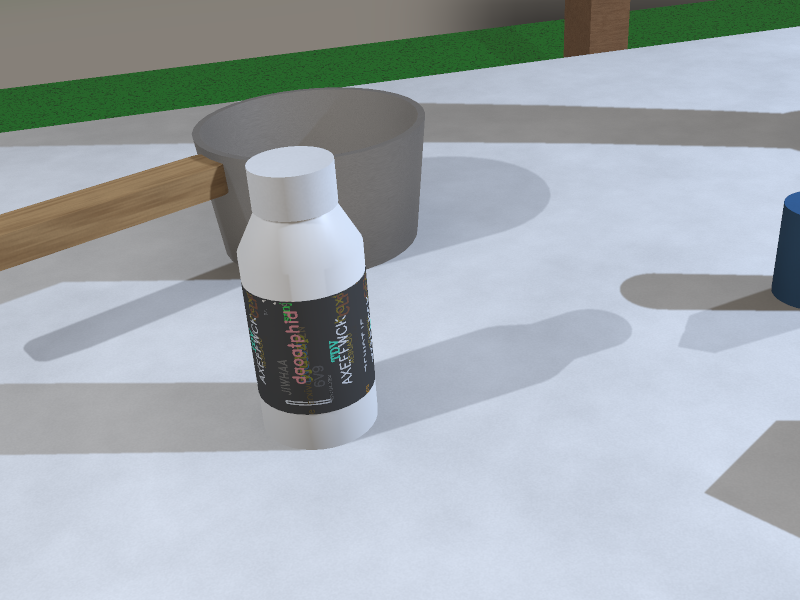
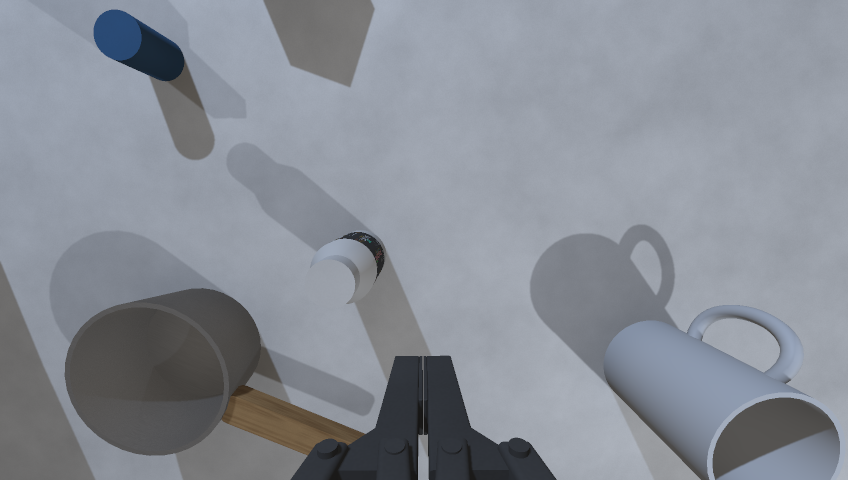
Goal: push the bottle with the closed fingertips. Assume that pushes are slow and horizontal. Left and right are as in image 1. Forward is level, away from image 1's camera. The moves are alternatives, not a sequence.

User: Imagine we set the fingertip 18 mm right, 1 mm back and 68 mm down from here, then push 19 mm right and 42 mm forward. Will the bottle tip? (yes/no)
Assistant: yes

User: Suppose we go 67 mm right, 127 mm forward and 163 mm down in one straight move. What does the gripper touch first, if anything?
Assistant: The bottle

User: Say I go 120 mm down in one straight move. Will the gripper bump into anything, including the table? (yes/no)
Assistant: no
